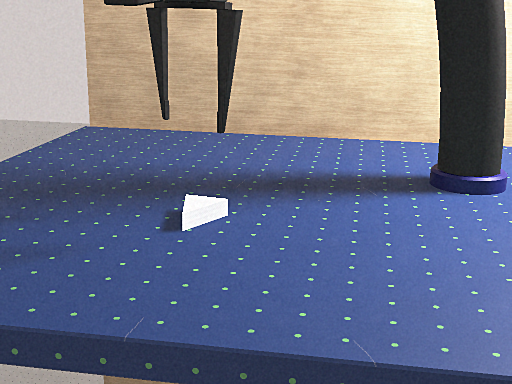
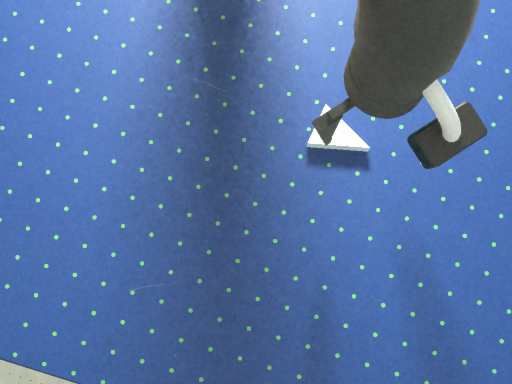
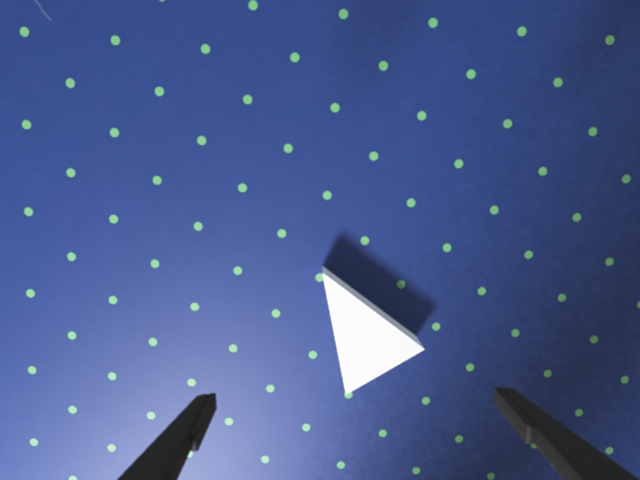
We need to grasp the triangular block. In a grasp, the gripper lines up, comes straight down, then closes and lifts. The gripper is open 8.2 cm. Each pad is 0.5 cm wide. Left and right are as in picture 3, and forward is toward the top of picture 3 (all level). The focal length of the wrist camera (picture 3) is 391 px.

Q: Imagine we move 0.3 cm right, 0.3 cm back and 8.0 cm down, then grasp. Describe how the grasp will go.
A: A finger catches its edge, and pushes it aside.

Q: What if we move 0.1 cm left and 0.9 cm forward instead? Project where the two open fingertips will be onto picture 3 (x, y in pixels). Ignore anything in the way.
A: (211, 370) and (491, 364)

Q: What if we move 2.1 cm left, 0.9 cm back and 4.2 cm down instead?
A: (192, 364) and (394, 359)
